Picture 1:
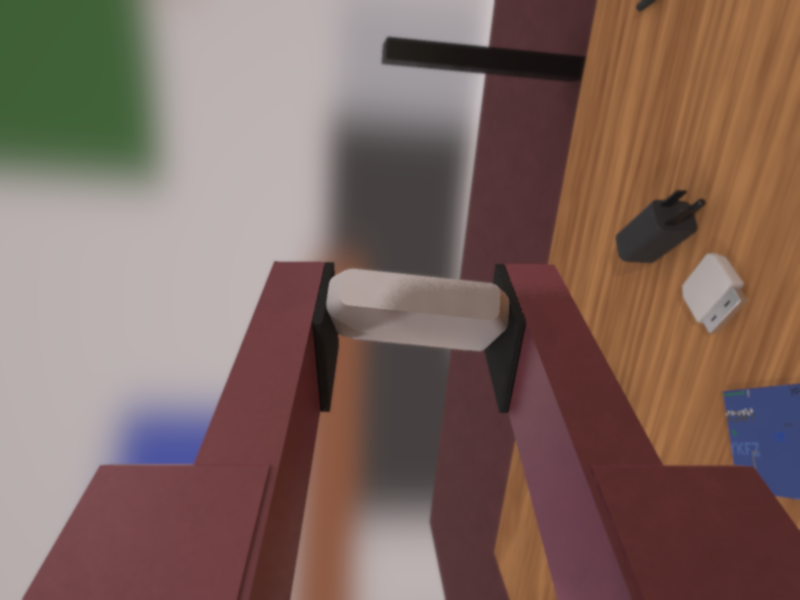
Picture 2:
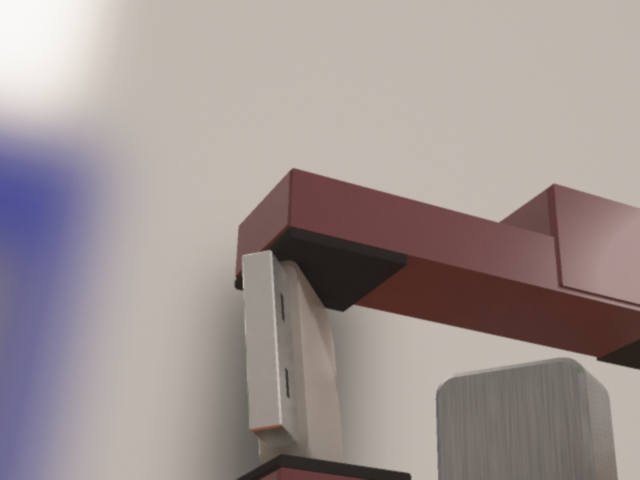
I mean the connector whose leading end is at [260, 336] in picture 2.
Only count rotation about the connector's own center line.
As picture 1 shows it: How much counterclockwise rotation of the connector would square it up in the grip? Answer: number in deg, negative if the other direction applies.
5.7

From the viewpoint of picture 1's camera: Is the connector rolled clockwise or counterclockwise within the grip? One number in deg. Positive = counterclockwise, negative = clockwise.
-5.7

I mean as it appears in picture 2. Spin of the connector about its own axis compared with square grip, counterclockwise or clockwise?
Counterclockwise
